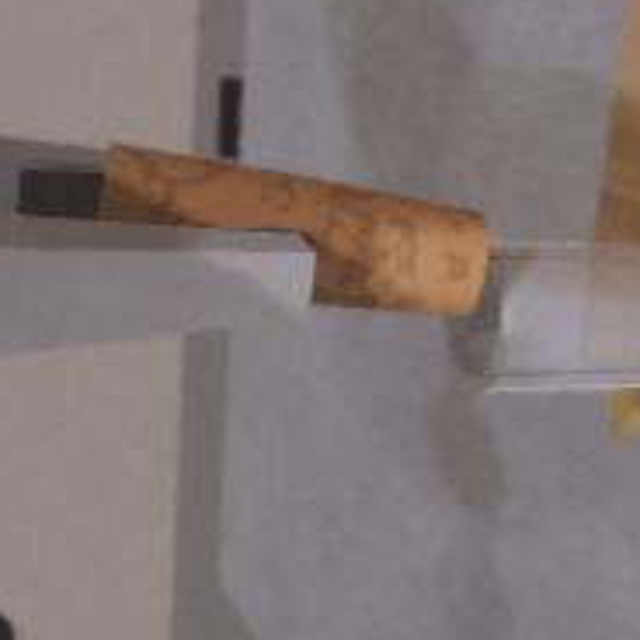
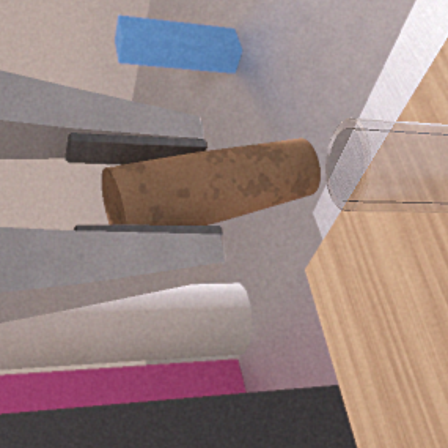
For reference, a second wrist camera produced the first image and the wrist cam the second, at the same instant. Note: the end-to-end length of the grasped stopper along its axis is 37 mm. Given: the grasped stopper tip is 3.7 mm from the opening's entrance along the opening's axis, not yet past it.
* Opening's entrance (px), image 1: [472, 316]
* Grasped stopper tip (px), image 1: [471, 264]
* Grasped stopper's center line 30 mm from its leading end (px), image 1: [174, 222]
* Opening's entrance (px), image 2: [345, 165]
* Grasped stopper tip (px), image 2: [305, 166]
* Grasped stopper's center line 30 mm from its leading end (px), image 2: [153, 199]
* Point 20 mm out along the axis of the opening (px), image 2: [238, 160]
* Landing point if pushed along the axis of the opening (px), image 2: [323, 167]
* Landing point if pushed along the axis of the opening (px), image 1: [503, 265]

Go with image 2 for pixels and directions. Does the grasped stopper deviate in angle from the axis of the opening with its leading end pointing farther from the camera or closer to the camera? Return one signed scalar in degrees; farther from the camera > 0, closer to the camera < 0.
5

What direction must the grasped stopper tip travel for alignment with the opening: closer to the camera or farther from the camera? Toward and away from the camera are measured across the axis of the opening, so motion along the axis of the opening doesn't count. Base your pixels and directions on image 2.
Closer

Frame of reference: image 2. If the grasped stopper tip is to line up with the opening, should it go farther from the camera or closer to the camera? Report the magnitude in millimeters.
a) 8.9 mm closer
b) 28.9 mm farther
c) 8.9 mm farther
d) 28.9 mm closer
a

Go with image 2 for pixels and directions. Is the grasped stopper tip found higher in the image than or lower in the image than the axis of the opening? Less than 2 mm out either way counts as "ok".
ok

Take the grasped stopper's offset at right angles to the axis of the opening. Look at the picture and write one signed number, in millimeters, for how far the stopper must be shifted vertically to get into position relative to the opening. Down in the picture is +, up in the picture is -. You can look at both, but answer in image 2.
-0.6 mm
